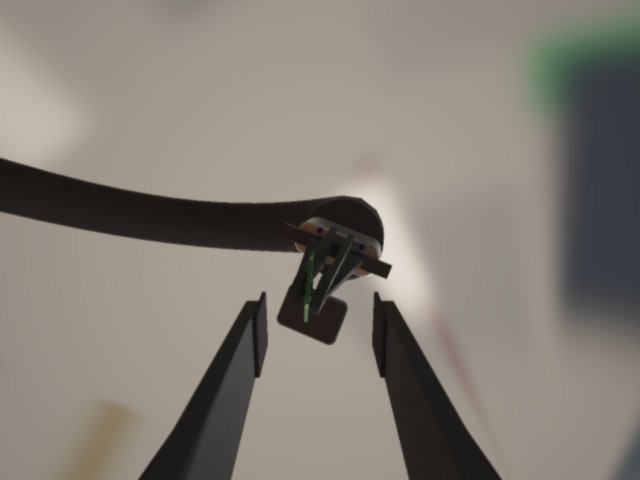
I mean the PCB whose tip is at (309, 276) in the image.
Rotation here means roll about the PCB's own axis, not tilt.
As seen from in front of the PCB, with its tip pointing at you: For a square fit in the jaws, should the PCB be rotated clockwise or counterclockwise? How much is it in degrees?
Clockwise, 17.5°
